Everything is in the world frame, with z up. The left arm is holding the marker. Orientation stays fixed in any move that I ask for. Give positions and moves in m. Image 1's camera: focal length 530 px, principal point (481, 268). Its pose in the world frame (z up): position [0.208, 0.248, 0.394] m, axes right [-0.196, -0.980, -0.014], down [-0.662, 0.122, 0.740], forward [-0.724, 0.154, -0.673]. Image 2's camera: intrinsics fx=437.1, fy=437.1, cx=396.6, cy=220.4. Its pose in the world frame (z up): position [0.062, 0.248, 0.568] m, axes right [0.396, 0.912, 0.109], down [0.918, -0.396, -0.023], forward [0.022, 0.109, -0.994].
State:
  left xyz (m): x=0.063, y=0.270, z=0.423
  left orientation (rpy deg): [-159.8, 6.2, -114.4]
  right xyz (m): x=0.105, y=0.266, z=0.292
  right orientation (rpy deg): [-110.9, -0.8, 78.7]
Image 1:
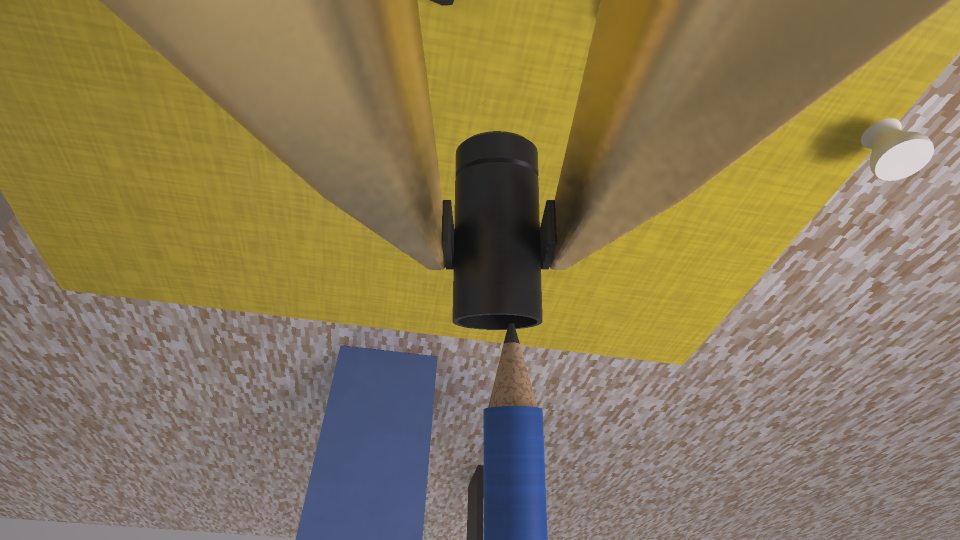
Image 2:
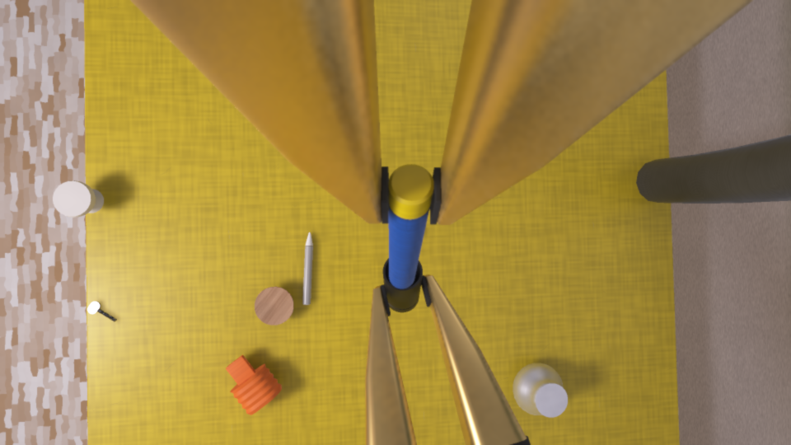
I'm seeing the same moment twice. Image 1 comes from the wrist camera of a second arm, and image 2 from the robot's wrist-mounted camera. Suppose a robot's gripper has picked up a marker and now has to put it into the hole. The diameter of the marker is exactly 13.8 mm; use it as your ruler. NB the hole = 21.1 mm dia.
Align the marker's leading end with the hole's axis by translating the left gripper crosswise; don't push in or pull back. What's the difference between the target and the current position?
x=-0.007, y=0.005, z=-0.004
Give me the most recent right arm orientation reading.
[-110.9, -0.8, 78.7]
